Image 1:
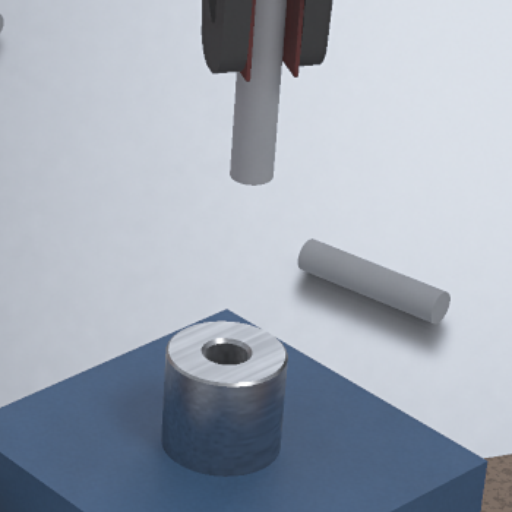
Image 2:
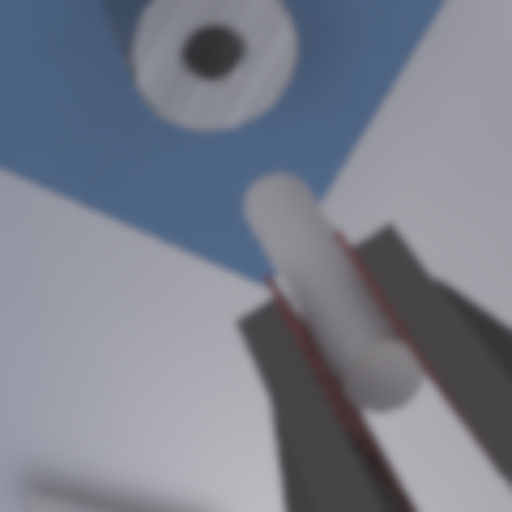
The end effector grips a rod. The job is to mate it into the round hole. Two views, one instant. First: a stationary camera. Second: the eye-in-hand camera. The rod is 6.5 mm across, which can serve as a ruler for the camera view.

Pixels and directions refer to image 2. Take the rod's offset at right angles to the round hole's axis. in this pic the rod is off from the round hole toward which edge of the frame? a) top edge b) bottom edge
b
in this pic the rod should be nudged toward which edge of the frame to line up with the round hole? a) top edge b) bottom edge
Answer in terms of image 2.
a
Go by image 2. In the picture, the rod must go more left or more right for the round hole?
More right
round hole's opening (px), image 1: (226, 351)
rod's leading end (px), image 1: (251, 175)
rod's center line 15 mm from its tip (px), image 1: (258, 84)
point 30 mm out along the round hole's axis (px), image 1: (238, 179)
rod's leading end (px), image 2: (277, 204)
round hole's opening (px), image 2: (214, 55)
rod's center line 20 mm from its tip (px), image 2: (343, 311)
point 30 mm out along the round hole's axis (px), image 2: (291, 173)
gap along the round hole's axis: 29 mm
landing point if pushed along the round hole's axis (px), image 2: (205, 84)
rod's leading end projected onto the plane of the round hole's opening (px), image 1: (239, 341)
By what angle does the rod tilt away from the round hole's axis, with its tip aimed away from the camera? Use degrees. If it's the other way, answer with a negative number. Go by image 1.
0
